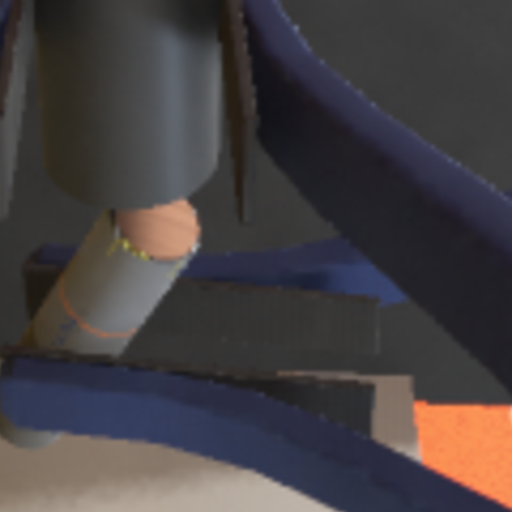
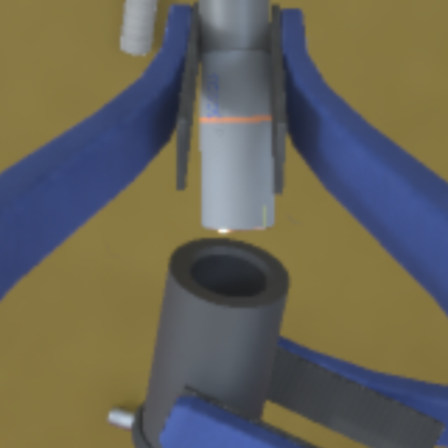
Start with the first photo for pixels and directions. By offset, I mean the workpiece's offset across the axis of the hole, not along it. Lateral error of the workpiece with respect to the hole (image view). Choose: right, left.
Right
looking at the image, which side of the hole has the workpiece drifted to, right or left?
right
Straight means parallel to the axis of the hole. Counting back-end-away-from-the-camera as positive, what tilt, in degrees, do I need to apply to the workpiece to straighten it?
-15 degrees
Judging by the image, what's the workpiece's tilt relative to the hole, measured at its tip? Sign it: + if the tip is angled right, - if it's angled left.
22°
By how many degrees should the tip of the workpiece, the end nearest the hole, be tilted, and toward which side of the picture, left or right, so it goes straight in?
22° to the left
